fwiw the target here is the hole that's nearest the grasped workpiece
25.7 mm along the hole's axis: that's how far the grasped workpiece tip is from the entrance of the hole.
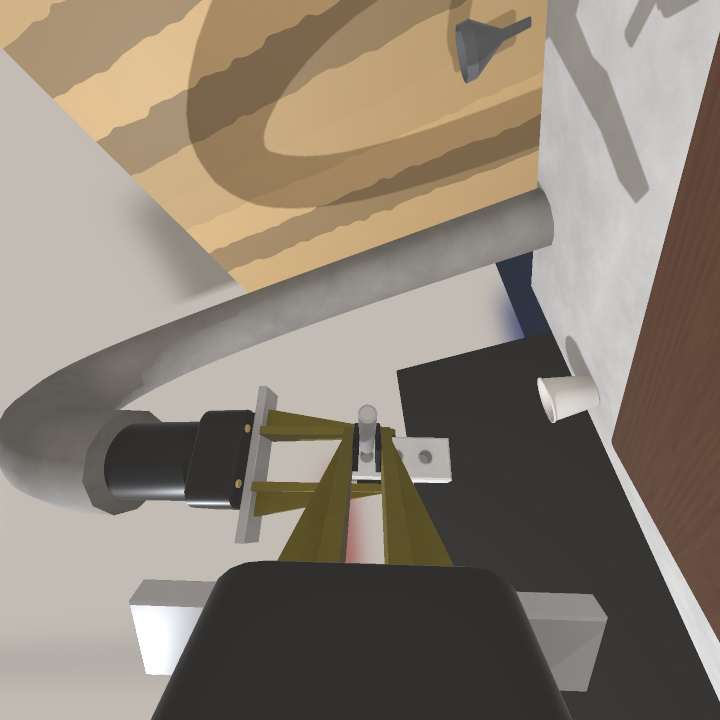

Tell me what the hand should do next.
It's lined up and straight, so push it straight in.
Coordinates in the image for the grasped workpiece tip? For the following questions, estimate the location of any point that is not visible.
(367,446)
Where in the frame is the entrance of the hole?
(366,455)
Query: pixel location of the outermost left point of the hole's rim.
(360,455)
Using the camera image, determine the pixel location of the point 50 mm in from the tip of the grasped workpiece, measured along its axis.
(367,422)
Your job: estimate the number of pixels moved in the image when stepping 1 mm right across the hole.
1.6
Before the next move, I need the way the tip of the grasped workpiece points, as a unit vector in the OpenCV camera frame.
[0.01, 0.42, 0.91]
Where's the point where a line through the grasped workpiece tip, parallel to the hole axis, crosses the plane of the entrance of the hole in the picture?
(366,455)
